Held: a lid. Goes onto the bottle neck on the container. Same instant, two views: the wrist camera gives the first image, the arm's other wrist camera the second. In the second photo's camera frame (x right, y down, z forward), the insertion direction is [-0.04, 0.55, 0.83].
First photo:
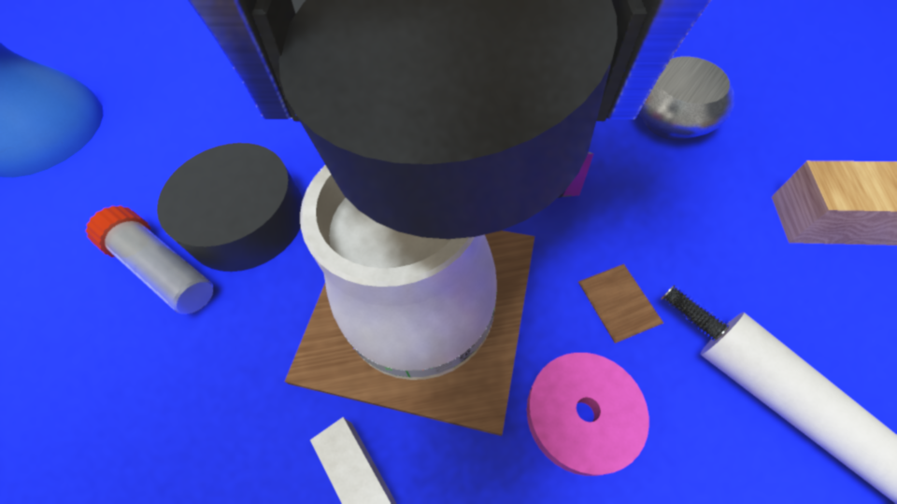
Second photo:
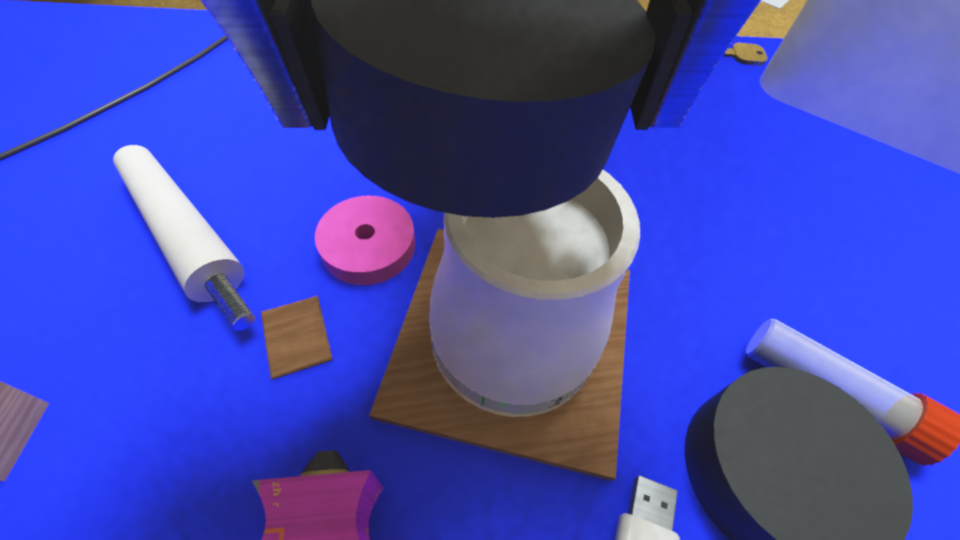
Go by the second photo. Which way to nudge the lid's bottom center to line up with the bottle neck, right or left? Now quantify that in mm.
Right, 17.5 mm
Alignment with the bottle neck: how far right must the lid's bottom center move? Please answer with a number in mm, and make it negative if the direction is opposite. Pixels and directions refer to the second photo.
17.5
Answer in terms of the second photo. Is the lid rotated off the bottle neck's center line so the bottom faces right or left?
Left
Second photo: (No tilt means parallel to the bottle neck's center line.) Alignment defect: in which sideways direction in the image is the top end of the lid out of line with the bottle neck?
Right
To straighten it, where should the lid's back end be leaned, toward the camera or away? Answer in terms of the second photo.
It should be leaned toward the camera.
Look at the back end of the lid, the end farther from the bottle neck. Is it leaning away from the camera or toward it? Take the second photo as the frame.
Away
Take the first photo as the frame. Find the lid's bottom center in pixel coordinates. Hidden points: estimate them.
(455, 123)
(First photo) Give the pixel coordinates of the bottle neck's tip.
(391, 201)
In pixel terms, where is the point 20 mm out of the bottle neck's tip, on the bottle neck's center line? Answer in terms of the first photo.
(376, 147)
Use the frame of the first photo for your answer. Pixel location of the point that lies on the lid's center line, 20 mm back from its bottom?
(442, 37)
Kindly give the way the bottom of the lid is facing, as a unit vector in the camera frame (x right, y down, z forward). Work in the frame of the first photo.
[0.12, 0.44, 0.89]
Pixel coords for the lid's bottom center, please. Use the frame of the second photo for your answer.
(474, 116)
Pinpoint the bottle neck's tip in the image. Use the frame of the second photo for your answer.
(542, 212)
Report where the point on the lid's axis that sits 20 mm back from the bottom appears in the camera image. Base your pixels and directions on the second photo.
(487, 11)
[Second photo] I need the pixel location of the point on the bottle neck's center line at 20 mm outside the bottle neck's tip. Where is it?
(557, 149)
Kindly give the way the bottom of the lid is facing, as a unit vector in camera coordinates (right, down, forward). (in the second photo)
[-0.11, 0.60, 0.80]
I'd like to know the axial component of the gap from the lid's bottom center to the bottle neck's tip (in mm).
26.9 mm
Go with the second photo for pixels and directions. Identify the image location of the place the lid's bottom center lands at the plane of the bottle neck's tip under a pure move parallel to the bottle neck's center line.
(470, 208)
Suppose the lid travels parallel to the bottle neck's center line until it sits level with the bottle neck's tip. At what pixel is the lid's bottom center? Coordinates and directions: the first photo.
(458, 201)
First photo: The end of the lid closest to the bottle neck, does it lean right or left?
It leans right.
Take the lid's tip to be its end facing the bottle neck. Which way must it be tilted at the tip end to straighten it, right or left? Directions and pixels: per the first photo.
left
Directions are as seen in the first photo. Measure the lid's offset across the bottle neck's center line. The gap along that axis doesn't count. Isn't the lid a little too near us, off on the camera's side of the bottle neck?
Yes
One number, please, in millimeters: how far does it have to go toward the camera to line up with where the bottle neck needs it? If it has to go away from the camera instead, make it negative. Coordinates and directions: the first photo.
-3.3 mm
